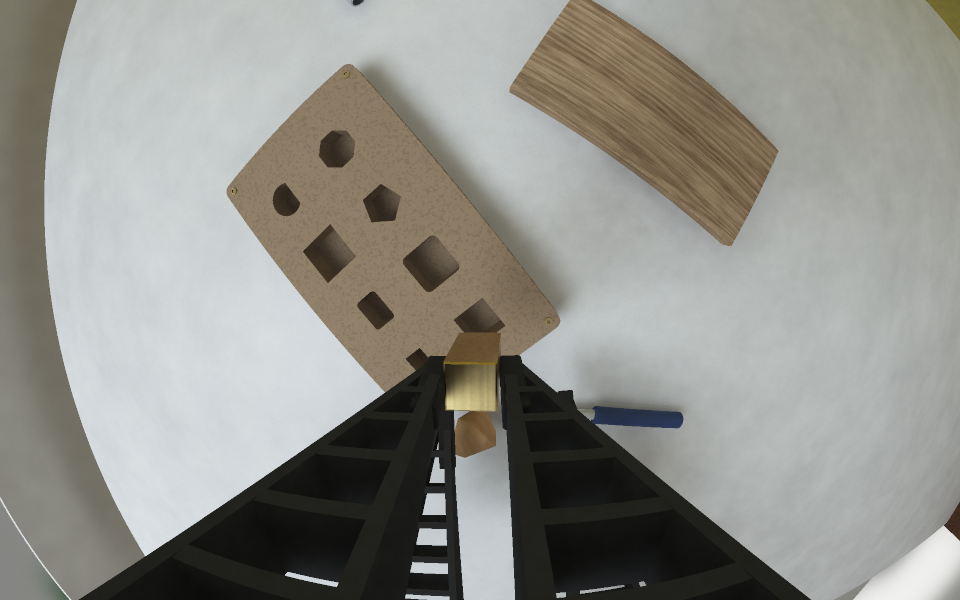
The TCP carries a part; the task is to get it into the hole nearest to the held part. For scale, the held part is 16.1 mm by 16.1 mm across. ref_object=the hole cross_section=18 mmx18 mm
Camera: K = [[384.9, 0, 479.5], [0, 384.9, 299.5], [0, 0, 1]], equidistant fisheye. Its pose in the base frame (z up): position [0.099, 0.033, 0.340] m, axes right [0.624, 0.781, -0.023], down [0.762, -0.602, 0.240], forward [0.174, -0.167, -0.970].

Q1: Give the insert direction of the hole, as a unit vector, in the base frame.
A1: [0.00, 0.00, -1.00]

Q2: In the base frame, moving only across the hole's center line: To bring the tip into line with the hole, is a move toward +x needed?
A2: no

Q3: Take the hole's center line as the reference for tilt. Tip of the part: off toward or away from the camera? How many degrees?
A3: Away, 4°

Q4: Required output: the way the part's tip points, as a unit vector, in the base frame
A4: [0.10, 0.00, -1.00]

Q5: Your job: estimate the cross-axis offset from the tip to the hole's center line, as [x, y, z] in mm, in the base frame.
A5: [-1.0, -0.8, 0.0]

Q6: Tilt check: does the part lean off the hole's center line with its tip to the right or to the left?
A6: right
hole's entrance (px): [479, 322]
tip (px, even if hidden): [480, 352]
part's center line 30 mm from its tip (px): [472, 379]
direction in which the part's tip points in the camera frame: [0.08, -0.16, 0.98]
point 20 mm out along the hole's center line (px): [478, 336]
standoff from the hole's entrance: 37.5 mm
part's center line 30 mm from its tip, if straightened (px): [478, 386]
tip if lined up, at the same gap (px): [477, 351]
